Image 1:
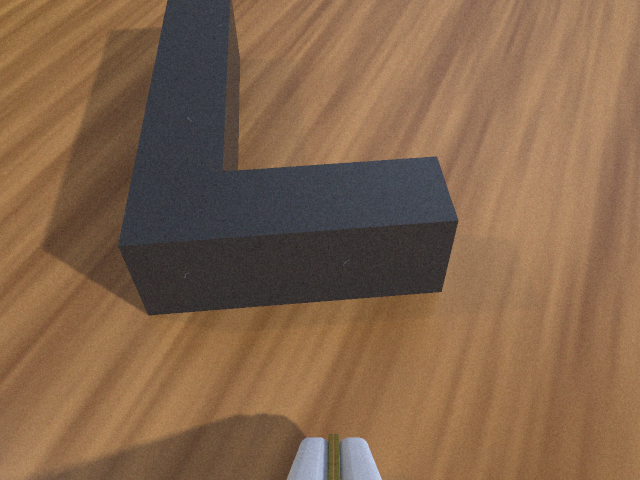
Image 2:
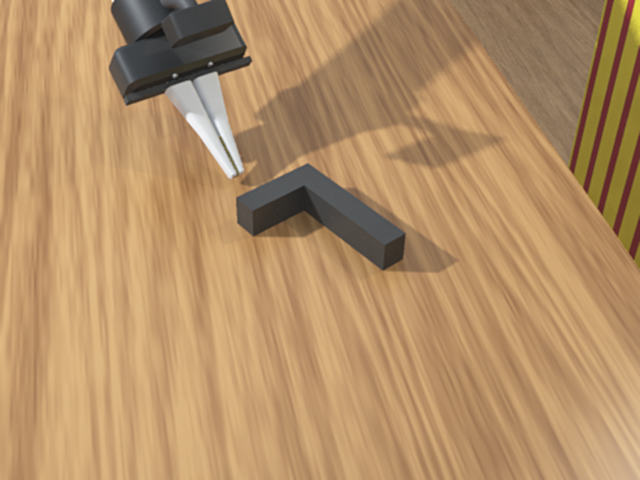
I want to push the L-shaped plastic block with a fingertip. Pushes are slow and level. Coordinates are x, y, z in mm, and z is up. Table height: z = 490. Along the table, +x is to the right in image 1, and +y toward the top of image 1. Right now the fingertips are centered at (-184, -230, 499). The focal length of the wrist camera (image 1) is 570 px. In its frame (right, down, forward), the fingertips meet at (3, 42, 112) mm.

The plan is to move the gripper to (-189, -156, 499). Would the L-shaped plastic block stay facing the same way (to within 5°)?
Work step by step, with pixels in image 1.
The push goes from (334, 456) to (312, 192).
In image 1, it goes mostly up.
The center of mass is at (233, 154). Projected to the push's height, it's at (236, 167).
The push's line passes right of the center of mass.
Pushing up, right of the center of mass, turns it counterclockwise.
Answer: No.

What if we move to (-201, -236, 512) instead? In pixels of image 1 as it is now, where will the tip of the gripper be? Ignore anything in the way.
(237, 463)
